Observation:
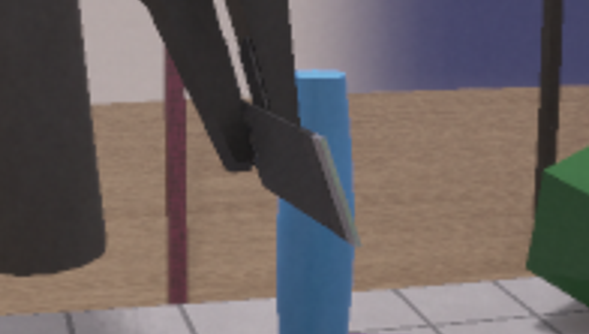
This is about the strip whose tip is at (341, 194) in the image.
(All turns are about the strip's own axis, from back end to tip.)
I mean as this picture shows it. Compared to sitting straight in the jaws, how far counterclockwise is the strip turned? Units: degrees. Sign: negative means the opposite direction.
18
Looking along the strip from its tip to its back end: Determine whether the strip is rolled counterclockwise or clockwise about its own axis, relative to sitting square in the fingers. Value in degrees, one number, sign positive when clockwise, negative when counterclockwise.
-18
